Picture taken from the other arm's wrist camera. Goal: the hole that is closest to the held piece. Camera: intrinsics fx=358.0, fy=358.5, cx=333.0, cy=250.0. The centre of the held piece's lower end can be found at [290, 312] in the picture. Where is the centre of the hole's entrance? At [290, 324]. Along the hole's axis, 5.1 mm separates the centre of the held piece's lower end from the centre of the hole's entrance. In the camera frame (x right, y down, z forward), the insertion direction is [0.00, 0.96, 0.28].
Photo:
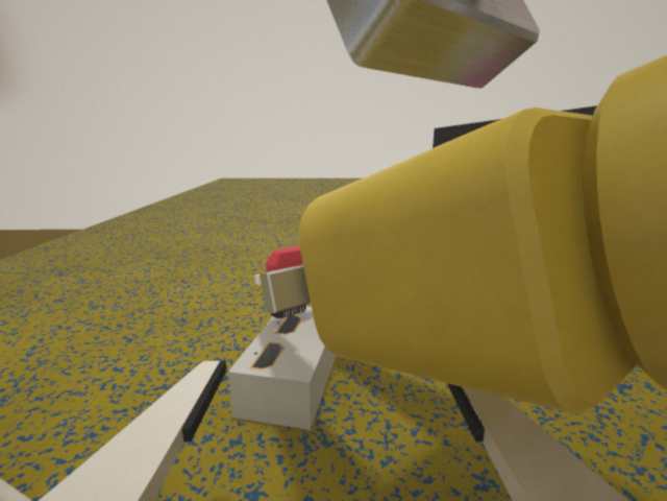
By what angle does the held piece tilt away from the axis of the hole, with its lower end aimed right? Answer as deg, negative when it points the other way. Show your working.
Lower end at [290, 312]
30 mm back along its center line: [288, 264]
If it were straight, that would be at [288, 264]
The difference has a component of 0.1 px right
At about 1.78 px/mm, that's 0.1 / 1.78 = 0.1 mm
Its tail end leans asin(0.1 / 30) = 0° that way
Answer: 0
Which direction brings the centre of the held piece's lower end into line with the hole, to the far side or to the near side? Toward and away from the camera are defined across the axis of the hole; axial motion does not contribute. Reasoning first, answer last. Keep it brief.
Lower end at [290, 312], hole at [290, 324]
Gap along the axis ≈ 5.1 mm
Pushed straight in, it lands at [290, 320]
Its miss has a component of 3.8 px to the far side
Scale that way ≈ 0.8 px/mm
Offset = 3.8 / 0.8 = 4.7 mm
Answer: Near side
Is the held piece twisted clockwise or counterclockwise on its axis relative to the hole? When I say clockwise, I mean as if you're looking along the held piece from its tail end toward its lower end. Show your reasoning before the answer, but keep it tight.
Across its lower end, its midline runs from [273, 317] to [305, 308]
Matched to the hole, that would run from [284, 321] to [295, 305]
So it's rolled about 42° clockwise
Answer: Clockwise
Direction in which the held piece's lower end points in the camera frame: [0.00, 0.96, 0.28]
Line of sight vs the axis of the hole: 62°
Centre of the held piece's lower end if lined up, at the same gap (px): [289, 316]
